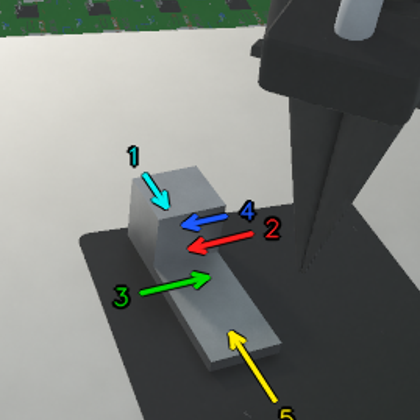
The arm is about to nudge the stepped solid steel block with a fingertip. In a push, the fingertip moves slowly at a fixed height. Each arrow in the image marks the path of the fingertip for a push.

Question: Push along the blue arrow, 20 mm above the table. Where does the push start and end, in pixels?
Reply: From (225, 216) to (184, 225)

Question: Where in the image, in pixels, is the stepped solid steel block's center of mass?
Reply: (184, 242)

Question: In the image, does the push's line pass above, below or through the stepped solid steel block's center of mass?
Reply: Above it

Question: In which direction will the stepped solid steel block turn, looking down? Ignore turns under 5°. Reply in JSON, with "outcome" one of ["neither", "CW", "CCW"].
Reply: {"outcome": "CCW"}
